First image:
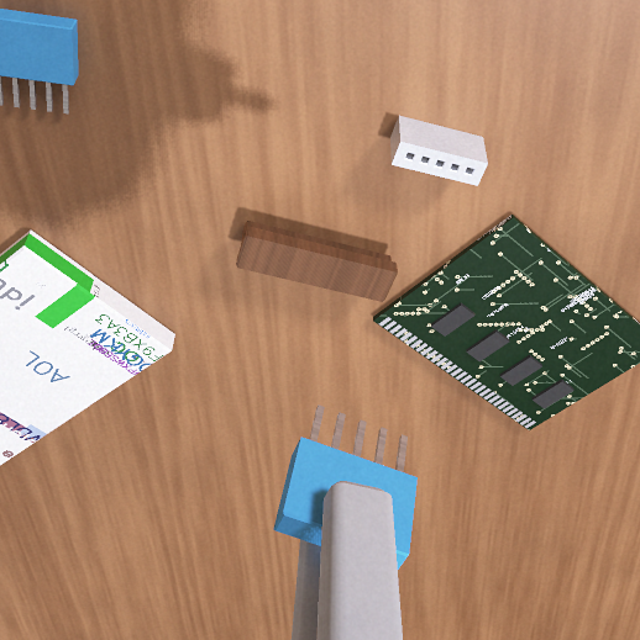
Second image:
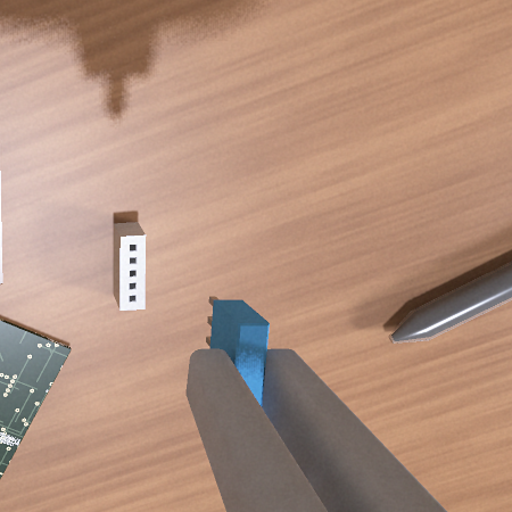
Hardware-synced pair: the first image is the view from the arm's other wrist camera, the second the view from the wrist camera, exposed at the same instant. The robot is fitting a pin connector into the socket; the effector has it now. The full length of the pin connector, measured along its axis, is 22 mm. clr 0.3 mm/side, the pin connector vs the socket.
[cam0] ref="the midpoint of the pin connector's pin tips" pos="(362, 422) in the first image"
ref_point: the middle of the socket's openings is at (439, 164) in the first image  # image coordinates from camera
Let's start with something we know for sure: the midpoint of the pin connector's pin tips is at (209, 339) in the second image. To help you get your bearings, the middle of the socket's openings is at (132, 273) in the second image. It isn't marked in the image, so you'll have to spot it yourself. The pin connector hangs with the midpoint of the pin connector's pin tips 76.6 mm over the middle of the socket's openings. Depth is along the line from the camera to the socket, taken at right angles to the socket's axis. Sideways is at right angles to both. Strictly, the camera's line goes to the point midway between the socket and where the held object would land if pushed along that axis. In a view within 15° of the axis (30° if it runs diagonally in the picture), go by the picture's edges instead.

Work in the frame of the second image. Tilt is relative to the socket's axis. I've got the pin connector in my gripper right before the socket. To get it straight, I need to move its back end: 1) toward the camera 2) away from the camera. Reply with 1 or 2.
2
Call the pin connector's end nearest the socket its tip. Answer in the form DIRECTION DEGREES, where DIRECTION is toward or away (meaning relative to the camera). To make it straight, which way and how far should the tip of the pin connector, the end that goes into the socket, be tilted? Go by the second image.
toward 7
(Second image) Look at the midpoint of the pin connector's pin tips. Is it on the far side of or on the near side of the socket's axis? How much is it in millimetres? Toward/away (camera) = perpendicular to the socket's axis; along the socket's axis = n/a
near side, 16.4 mm
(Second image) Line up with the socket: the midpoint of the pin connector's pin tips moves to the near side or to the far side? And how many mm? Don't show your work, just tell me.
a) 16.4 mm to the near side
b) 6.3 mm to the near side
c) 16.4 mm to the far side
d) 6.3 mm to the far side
c
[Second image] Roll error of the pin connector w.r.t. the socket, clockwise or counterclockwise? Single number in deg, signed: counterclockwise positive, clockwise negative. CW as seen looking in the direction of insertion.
-4
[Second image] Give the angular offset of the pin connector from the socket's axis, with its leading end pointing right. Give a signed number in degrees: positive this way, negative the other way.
-4
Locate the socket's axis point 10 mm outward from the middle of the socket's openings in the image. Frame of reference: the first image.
(442, 190)
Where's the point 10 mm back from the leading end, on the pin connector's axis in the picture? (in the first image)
(353, 473)
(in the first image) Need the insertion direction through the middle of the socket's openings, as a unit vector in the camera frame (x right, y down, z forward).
[-0.03, -0.61, 0.79]
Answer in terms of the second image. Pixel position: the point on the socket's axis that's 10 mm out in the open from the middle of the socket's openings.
(140, 288)
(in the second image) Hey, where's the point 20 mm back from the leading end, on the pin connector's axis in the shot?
(244, 379)
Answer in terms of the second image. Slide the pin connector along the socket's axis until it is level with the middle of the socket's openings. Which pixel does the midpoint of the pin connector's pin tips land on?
(129, 207)
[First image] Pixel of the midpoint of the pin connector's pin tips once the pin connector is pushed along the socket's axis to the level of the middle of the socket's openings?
(361, 148)
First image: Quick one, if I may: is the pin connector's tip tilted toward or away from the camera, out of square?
Away
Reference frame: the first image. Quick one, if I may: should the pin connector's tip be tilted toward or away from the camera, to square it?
Toward
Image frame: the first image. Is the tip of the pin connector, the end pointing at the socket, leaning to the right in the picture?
Yes
